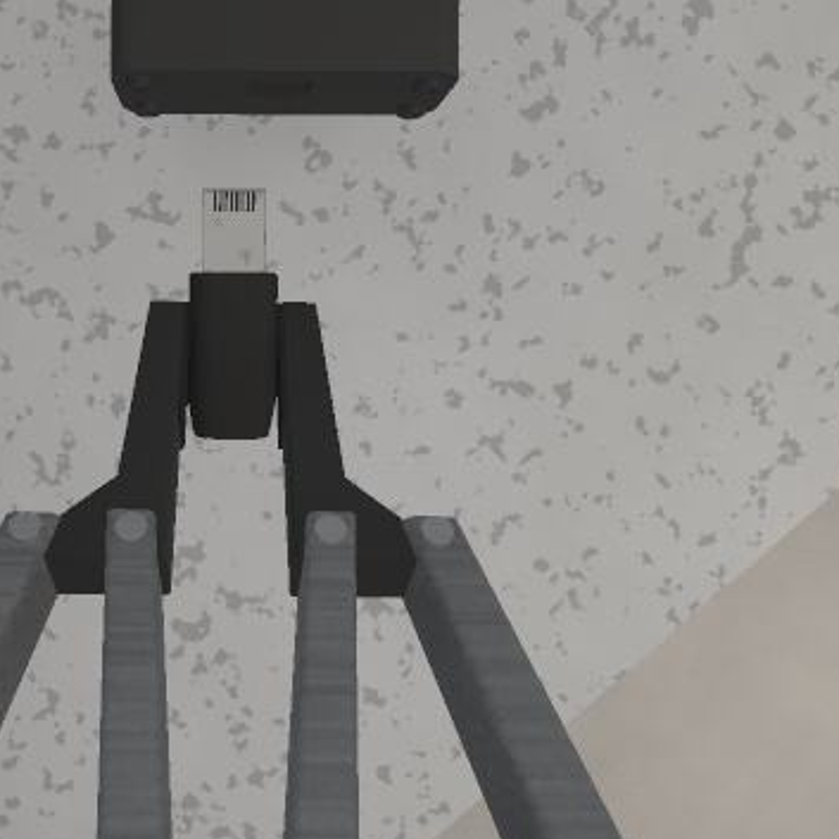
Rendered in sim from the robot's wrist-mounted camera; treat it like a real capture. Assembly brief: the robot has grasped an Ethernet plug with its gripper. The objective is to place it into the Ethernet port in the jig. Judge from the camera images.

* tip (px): x=234, y=190
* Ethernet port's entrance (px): x=278, y=88
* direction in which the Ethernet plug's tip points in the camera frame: [0.01, -0.99, -0.11]
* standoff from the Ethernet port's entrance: 22.1 mm
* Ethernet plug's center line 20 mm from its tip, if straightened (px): x=233, y=298
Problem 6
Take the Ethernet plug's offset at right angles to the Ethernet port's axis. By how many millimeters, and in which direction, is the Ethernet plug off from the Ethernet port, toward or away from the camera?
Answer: 8.8 mm toward the camera
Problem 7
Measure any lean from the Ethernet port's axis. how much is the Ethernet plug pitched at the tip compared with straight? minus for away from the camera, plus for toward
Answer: +7°
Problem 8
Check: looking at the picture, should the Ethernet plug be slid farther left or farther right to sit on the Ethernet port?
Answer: Farther right
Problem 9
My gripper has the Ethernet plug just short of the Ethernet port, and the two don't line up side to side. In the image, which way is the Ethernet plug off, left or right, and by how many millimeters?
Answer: Left, 8.2 mm
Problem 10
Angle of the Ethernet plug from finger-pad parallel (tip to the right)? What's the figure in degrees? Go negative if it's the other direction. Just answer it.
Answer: 0
